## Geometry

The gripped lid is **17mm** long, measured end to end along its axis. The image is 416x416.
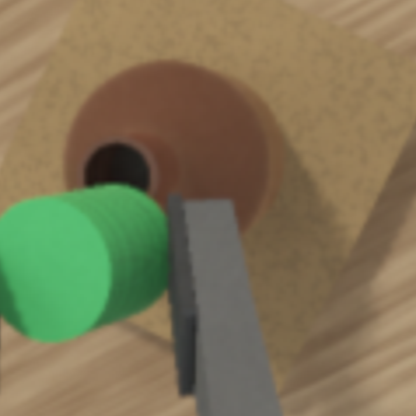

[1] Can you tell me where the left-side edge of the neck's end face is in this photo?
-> (76, 176)
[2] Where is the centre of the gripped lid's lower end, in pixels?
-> (116, 251)
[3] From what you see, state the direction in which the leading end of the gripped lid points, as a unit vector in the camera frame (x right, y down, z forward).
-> [0.47, -0.07, 0.88]
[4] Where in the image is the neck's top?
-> (117, 176)
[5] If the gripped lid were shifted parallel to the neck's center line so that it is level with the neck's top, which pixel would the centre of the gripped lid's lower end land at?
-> (121, 248)
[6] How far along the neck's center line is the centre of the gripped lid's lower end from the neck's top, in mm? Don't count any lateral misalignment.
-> Can't tell exactly from nearly end-on: probably 0 to 12 mm. A side view would help.
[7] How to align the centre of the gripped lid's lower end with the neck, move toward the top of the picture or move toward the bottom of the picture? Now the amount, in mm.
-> up, 8.8 mm
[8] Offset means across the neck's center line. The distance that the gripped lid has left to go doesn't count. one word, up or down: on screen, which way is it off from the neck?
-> down
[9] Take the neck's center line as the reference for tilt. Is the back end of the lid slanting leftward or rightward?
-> It slants leftward.
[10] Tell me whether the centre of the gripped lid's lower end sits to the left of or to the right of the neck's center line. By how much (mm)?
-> right, 0.5 mm
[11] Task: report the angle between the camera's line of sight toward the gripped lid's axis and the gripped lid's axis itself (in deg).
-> 27 deg
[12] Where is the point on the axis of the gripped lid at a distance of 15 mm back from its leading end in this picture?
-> (55, 267)
